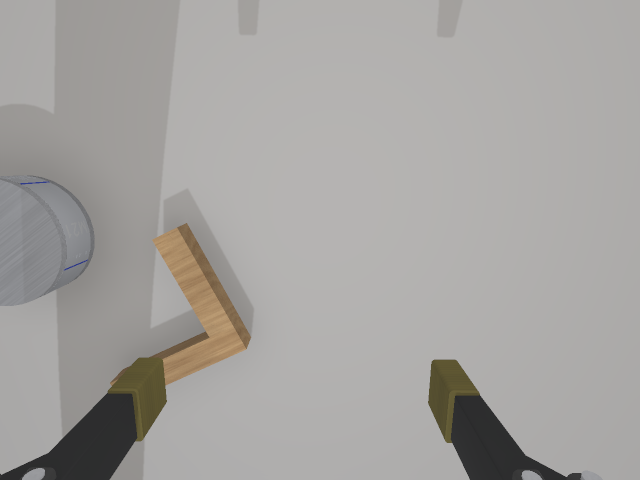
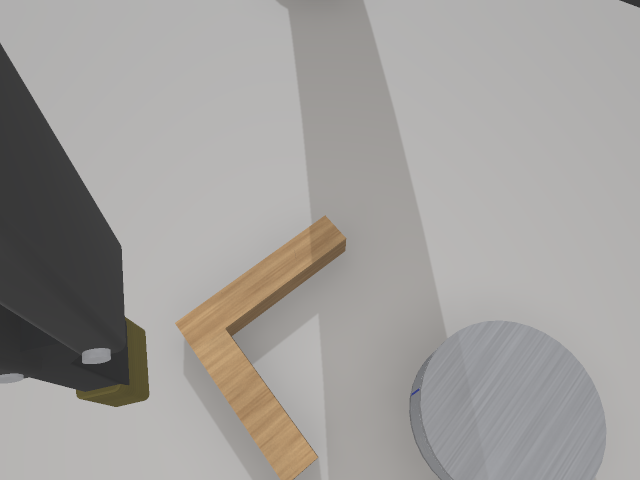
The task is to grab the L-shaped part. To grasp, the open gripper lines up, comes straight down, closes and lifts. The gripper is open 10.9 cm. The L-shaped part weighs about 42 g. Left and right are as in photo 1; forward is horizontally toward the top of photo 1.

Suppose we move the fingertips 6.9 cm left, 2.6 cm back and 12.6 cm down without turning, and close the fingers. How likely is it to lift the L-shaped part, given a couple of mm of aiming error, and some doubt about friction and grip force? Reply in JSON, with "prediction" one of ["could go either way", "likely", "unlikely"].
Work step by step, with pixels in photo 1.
Open fingertips: [147, 314] and [289, 315]
Their height above the table: 0.2 cm
Way in: clear.
The fingers overlap it by 1.7 cm from their tips.
Width at the pads: 3.0 cm
Once gripped, the pads press on it head-on.
Weight: about 42 g
Center of mass: [188, 326], 2.6 cm horizontally from the middle of where it's gripped
The pads can hold that.
Answer: {"prediction": "likely"}

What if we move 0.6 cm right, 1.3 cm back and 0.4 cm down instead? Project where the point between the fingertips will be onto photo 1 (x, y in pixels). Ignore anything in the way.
[312, 402]

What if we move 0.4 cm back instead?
[297, 390]
